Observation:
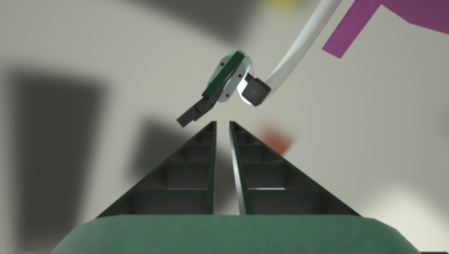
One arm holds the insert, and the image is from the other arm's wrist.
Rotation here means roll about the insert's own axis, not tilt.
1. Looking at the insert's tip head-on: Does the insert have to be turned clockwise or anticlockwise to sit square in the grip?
anticlockwise
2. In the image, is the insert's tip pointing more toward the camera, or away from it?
toward
